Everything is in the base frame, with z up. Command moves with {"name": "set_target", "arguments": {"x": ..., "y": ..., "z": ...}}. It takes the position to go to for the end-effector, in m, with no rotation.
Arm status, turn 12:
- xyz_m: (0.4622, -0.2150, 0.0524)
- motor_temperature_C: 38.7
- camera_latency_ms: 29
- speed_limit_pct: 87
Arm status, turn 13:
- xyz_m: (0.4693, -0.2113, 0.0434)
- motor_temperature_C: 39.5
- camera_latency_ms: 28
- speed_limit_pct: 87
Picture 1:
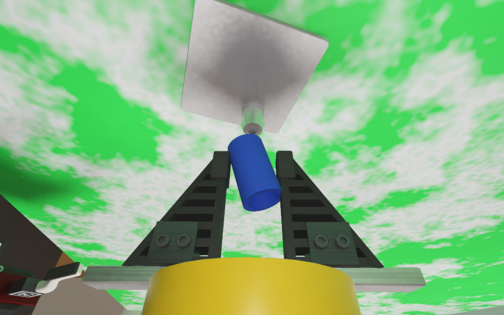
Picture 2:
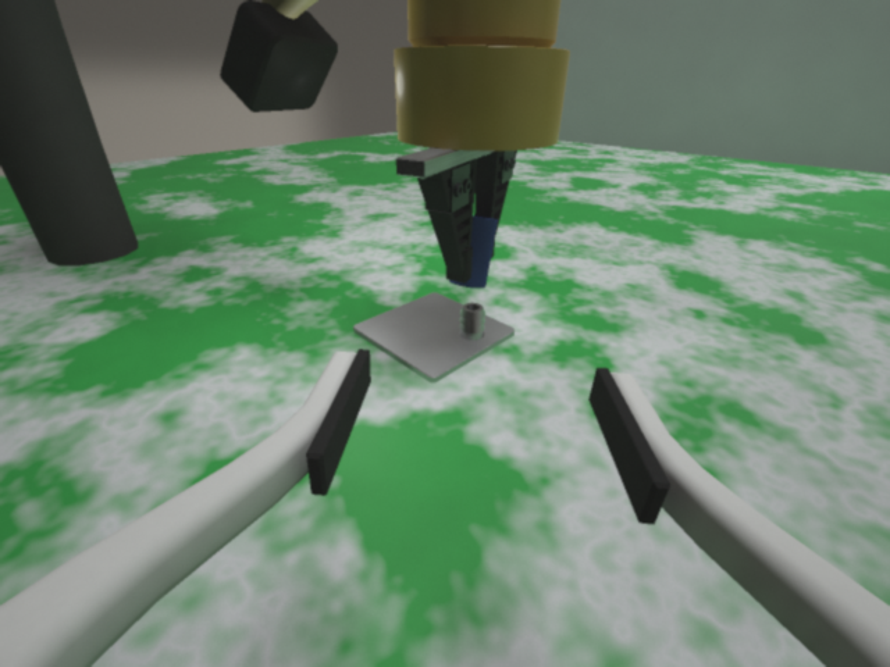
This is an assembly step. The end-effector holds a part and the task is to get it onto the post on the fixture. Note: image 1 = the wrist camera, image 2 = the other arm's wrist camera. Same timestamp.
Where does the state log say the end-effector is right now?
(0.4693, -0.2113, 0.0434)
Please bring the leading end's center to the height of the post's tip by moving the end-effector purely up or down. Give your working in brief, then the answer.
Now at (0.4693, -0.2113, 0.0434)
Move by (0.0000, 0.0000, -0.0149)
x: 0.4693 + 0.0000 = 0.4693
y: -0.2113 + 0.0000 = -0.2113
z: 0.0434 - 0.0149 = 0.0285
So: {"name": "set_target", "arguments": {"x": 0.4693, "y": -0.2113, "z": 0.0285}}
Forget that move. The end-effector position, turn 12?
(0.4622, -0.2150, 0.0524)
